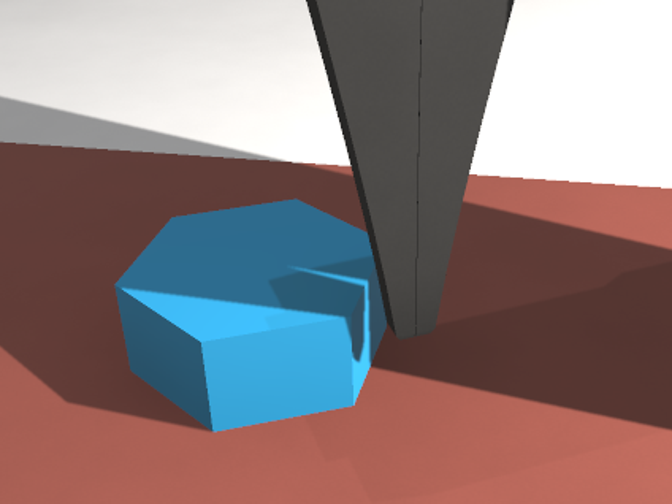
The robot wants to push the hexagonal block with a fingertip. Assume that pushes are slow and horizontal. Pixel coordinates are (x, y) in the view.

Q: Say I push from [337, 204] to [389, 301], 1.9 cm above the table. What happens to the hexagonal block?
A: It slides, and turns clockwise by about 20° (seen from above).
